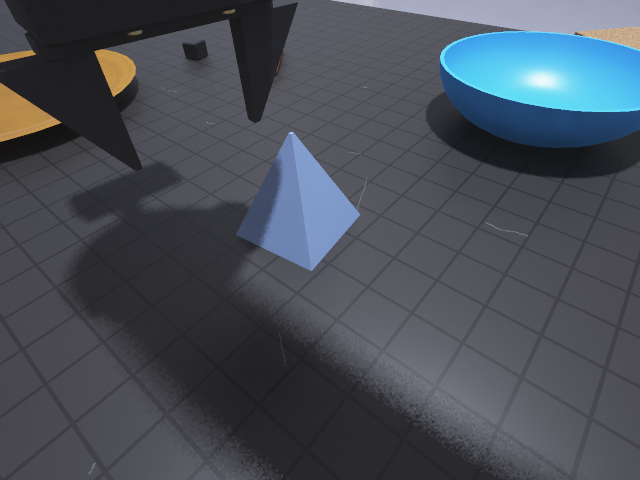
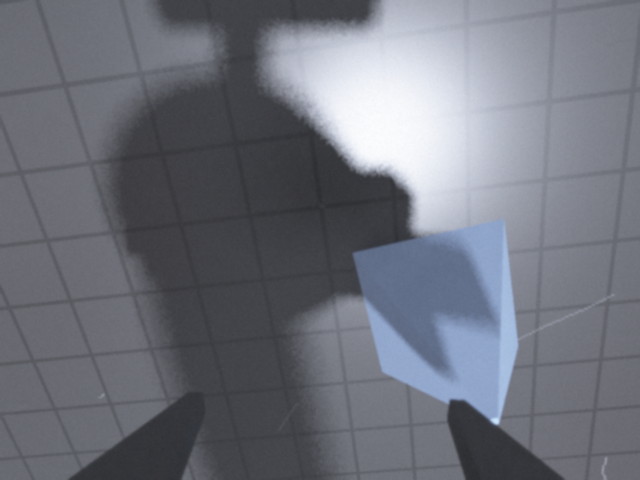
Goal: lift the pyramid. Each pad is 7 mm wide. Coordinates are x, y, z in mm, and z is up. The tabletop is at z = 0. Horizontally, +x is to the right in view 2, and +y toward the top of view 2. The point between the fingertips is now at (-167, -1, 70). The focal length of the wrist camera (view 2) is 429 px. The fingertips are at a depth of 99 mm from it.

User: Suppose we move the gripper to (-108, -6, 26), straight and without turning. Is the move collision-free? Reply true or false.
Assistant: false

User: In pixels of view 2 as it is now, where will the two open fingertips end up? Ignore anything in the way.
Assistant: (424, 322) and (597, 326)

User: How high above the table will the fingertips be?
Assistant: 26 mm

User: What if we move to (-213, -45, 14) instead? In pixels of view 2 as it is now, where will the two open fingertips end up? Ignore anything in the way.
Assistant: (138, 386) and (281, 390)

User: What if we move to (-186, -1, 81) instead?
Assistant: (98, 440) and (369, 448)
